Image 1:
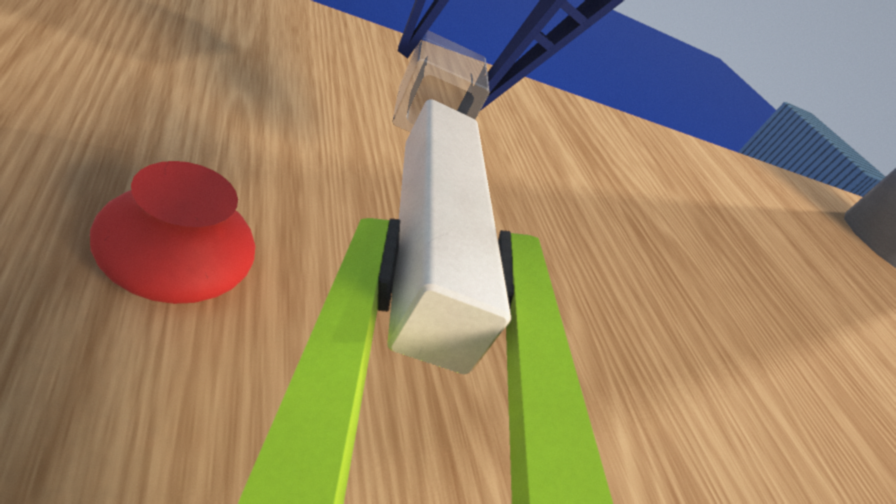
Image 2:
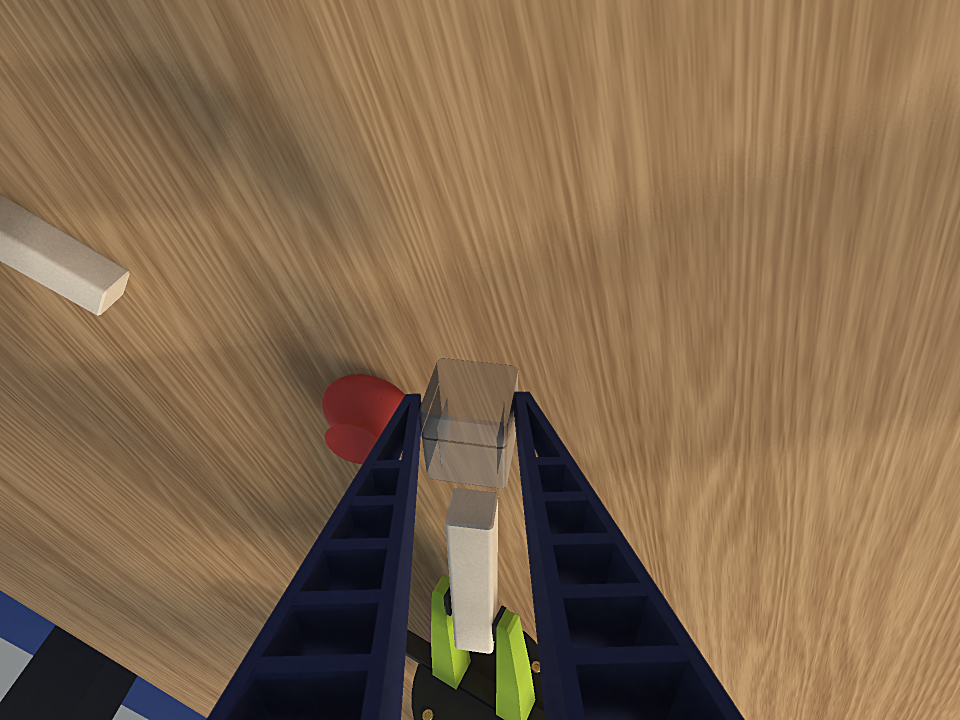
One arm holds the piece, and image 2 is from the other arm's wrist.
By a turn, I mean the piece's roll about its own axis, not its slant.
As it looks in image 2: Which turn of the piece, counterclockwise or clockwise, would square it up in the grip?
Clockwise

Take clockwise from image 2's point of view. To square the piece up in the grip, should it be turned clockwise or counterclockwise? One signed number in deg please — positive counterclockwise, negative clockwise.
-21

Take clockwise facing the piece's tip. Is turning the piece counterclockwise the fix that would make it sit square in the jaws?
No

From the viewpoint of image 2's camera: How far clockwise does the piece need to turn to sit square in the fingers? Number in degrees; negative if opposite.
21
